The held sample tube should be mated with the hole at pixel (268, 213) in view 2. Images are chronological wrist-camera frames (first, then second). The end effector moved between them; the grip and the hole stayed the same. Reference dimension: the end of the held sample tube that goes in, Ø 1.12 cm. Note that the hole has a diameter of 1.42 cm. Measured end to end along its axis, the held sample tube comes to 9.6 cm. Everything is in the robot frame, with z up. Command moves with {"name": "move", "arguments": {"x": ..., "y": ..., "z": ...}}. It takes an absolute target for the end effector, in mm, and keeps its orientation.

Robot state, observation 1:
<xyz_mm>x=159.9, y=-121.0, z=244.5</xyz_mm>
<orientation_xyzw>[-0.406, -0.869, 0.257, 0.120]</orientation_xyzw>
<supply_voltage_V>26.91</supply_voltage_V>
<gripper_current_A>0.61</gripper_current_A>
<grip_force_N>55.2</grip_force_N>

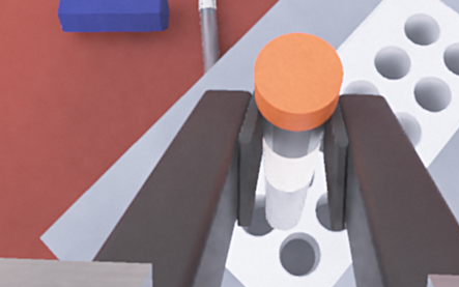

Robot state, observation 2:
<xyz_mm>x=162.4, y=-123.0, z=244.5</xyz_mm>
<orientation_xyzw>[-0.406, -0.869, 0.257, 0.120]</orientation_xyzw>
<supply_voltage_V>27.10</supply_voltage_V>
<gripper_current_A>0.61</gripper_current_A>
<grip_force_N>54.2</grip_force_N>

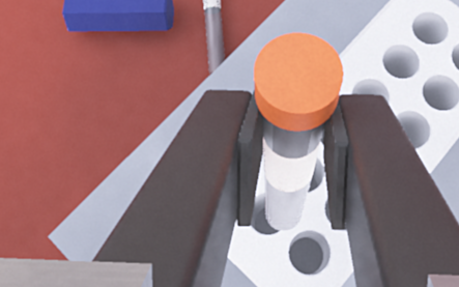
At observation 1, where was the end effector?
x=159.9, y=-121.0, z=244.5

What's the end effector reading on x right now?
162.4 mm

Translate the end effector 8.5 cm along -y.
{"name": "move", "arguments": {"x": 162.4, "y": -208.0, "z": 244.5}}
